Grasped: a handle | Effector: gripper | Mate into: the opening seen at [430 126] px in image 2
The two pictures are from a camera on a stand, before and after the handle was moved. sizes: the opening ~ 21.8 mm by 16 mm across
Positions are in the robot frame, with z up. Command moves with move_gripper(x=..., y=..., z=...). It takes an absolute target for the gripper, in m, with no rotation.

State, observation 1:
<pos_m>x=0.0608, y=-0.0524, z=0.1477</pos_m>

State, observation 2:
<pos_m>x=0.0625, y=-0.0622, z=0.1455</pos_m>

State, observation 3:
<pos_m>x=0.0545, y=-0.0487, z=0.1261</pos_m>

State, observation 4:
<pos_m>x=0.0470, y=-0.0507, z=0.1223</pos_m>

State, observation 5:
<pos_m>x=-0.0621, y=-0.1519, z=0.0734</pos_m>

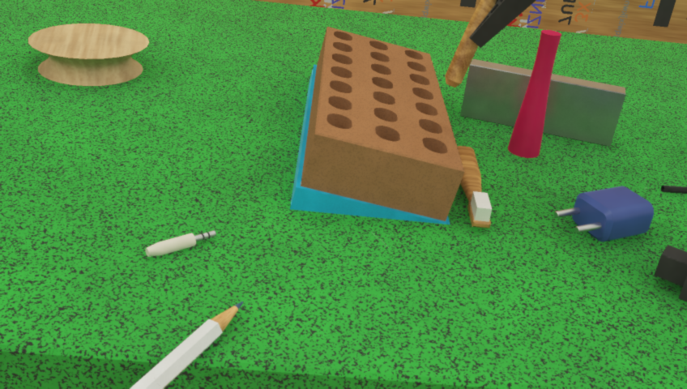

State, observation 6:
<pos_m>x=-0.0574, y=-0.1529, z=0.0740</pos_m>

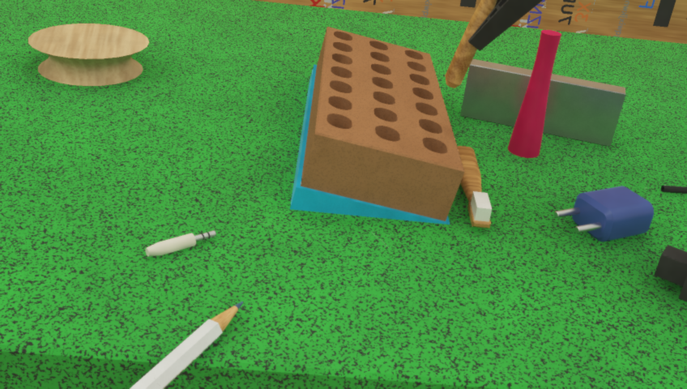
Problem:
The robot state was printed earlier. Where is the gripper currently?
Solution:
x=-0.0574, y=-0.1529, z=0.0740
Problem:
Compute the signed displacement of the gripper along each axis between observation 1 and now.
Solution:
x=-0.1182, y=-0.1005, z=-0.0737
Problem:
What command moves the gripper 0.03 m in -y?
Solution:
move_gripper(x=-0.0574, y=-0.1829, z=0.0740)
